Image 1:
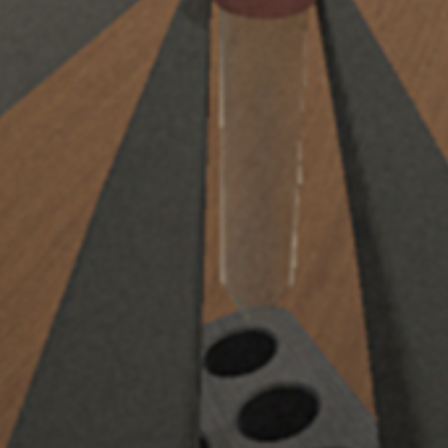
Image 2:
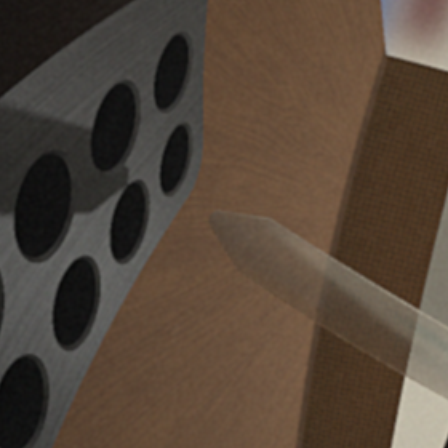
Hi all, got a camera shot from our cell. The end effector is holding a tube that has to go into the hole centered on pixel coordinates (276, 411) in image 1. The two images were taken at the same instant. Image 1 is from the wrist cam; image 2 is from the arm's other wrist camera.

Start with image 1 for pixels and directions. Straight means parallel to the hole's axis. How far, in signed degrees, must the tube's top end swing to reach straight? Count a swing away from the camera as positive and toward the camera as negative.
+14°
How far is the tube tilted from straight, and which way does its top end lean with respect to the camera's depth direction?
14 degrees, top end toward the camera
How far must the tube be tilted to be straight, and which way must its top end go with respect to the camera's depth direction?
14 degrees, top end away from the camera
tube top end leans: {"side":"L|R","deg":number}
{"side":"R","deg":12}
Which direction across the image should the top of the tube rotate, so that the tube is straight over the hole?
Left
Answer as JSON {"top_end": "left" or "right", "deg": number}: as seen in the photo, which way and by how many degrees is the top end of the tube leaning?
{"top_end": "right", "deg": 12}
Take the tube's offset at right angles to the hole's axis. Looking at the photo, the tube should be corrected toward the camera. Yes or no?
Yes
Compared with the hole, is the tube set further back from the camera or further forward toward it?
Further back
